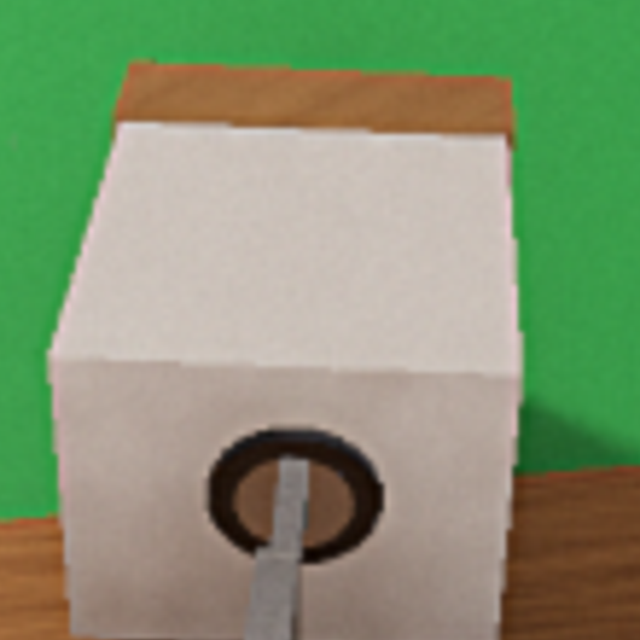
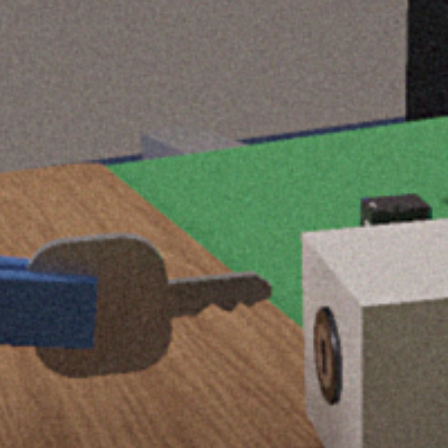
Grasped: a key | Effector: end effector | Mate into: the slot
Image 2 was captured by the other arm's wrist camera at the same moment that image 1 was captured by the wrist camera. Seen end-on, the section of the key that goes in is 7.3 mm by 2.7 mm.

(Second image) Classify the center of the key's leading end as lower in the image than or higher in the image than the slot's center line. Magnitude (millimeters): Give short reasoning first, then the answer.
Tip at (271, 289), slot at (324, 356)
Gap along the axis ≈ 10.6 mm
Pushed straight in, it lands at (323, 284)
Its miss has a component of 71.8 px toward the top of the picture
Scale that way ≈ 5.04 px/mm
Offset = 71.8 / 5.04 = 14.2 mm
=> 14.2 mm higher
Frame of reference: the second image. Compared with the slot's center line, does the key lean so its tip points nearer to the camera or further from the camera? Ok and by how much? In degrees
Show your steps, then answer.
If it were straight, the key would be seen about 80° from end-on
It's seen about 80° from end-on
Its back end leans 80 - 80 = 0°
=> 0°
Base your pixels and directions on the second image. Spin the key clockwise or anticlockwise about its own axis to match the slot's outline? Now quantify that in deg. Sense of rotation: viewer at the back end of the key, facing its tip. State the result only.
0°
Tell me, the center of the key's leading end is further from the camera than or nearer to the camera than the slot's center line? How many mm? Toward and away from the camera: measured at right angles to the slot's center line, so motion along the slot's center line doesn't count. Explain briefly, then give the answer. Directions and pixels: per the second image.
The second image: tip at (271, 289), slot at (324, 356)
The first image: tip at (295, 466), slot at (294, 503)
Let g be the gap along the axis, d the offset away from the second image's camera, and s the offset downward in the second image
s ≈ -14.2 mm
In the second image it looks 9.0 mm out along the axis: 0.98 g + 0.21 d + 0.01 s = 9.0
In the first image it looks -0.2 mm across the axis (right is positive): -0.91 d + 0.41 s = -0.2
Solving: g = 10.7 mm, d = -6.2 mm
=> 6.2 mm nearer
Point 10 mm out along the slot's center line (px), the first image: (287, 570)
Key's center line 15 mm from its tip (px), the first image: (284, 576)
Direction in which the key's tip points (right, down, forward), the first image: [0.00, -0.50, 0.87]
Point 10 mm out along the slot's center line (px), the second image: (276, 361)
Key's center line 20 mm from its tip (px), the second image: (169, 299)
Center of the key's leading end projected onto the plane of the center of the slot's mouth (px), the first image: (303, 397)
